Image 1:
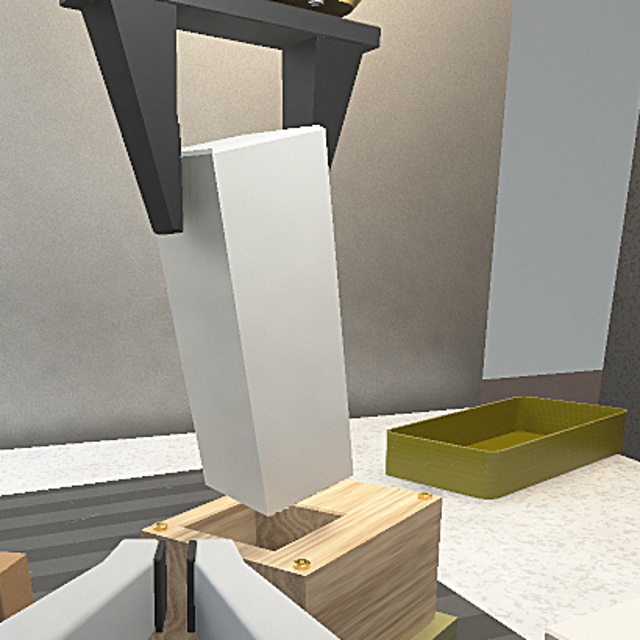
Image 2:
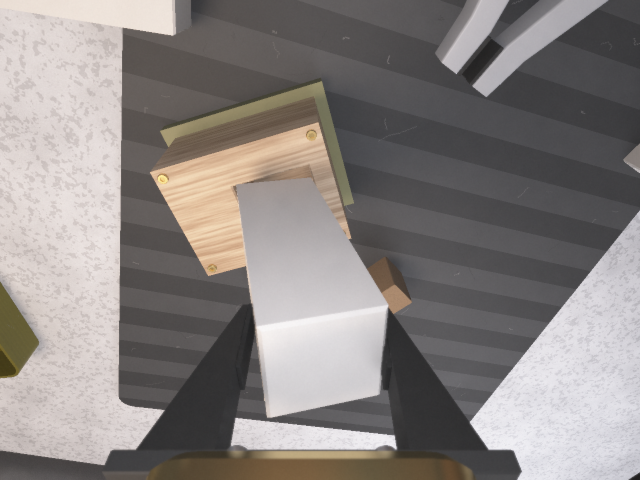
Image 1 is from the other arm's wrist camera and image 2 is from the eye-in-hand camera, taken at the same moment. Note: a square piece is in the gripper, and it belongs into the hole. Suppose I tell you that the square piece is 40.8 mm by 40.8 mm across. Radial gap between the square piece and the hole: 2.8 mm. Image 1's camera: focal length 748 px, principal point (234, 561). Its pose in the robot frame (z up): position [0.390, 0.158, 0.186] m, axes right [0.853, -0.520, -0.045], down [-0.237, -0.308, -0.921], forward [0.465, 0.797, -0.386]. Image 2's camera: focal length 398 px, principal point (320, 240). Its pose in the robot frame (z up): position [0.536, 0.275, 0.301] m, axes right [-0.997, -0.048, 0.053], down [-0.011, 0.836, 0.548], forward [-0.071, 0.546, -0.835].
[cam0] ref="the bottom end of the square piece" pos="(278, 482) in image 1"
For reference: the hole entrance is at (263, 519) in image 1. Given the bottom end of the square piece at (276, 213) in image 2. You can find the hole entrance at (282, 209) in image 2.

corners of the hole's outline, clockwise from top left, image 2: (232, 187), (308, 165), (329, 230), (260, 249)

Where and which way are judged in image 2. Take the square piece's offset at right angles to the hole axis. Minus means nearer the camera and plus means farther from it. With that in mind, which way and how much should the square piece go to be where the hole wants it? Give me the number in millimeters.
+6 mm

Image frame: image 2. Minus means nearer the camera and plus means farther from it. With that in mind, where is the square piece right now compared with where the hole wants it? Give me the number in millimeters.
-6 mm
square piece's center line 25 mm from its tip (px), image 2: (282, 234)
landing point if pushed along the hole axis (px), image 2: (277, 200)
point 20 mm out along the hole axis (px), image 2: (281, 226)
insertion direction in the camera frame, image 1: [0.05, 0.92, 0.39]
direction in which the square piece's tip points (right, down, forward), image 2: [-0.23, -0.48, 0.85]
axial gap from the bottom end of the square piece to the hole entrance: 16 mm
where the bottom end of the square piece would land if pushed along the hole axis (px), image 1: (279, 522)

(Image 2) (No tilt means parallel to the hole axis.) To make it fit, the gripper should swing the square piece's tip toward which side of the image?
Right

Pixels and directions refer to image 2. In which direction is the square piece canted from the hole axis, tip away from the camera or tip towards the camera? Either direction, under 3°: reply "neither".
away

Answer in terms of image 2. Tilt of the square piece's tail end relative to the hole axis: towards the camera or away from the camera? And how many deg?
5° towards
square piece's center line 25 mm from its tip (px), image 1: (269, 421)

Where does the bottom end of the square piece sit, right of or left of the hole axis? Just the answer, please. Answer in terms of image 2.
left

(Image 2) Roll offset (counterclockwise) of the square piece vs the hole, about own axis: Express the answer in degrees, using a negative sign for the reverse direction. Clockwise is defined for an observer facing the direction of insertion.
-16

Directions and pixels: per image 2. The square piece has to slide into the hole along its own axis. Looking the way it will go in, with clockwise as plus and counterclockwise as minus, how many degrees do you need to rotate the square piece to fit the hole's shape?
-16°
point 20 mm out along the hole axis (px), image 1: (261, 471)

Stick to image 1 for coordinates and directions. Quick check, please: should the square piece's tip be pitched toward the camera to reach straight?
Yes

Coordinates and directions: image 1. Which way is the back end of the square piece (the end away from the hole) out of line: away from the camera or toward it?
Toward it
